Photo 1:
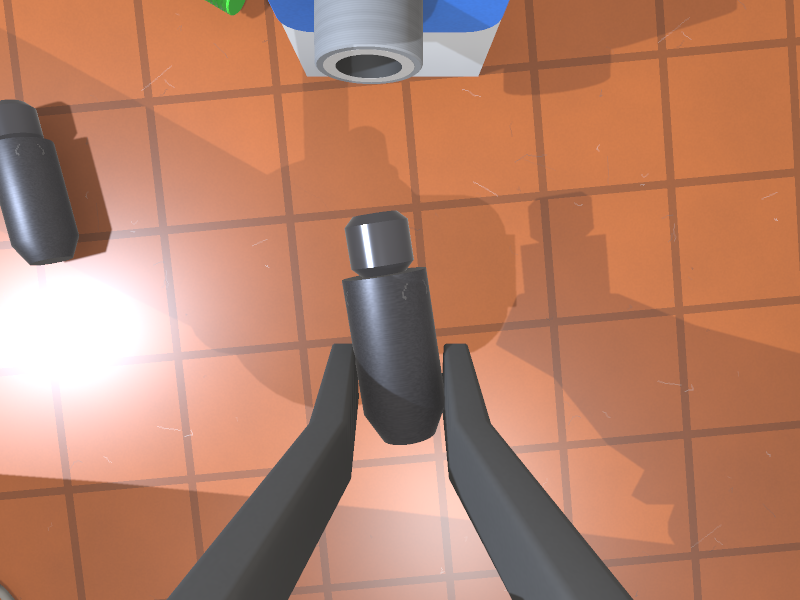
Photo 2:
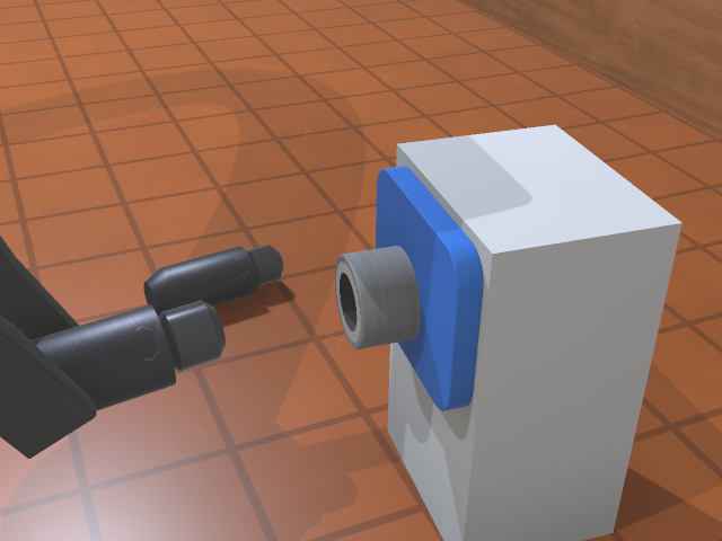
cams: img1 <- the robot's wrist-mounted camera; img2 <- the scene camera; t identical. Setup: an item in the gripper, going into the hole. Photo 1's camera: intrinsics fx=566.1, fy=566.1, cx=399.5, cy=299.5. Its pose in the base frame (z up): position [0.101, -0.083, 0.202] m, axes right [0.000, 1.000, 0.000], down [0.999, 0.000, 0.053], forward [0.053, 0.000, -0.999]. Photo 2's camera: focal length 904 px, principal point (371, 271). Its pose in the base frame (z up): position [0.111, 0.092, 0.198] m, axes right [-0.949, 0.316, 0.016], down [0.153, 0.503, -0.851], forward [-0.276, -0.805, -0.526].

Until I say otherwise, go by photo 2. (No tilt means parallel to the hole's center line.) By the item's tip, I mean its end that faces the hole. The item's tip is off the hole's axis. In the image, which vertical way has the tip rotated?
Up
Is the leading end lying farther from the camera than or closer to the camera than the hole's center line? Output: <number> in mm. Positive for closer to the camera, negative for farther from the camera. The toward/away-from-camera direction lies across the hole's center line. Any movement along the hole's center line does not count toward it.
1.0
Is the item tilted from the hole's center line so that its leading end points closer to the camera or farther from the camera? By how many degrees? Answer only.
farther, 5 degrees
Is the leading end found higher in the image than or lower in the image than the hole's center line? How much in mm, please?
lower, 0.6 mm
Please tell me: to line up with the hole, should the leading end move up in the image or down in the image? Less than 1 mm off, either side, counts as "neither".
neither
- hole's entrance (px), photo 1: (368, 66)
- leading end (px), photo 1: (374, 213)
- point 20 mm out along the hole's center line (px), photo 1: (369, 155)
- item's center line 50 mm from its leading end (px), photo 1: (407, 421)
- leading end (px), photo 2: (218, 326)
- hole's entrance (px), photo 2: (348, 302)
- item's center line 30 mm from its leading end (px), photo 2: (94, 366)
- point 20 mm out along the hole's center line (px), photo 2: (270, 315)
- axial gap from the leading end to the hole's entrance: 33.3 mm
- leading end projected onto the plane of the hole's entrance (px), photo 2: (349, 304)
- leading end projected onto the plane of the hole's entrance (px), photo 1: (374, 66)
